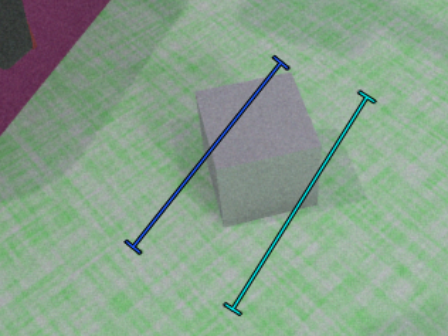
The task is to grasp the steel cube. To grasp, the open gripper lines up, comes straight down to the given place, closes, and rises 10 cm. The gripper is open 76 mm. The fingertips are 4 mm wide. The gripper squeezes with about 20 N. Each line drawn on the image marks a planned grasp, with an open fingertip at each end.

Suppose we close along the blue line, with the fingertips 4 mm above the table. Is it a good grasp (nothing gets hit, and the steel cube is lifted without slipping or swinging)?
No
